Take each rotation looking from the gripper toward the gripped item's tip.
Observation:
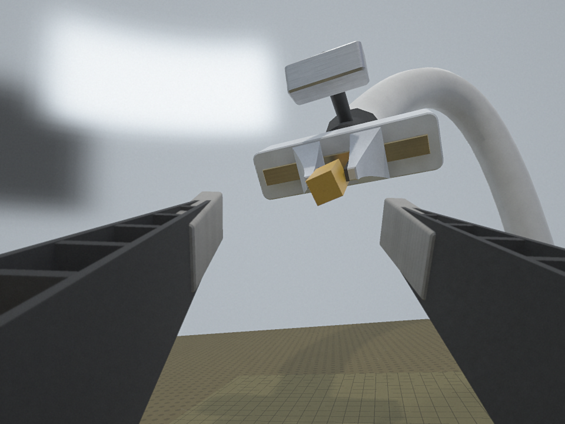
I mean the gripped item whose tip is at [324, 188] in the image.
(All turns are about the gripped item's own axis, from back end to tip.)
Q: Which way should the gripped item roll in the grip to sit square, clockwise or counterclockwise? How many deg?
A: Counterclockwise, 13°
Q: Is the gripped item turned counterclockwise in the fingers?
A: No
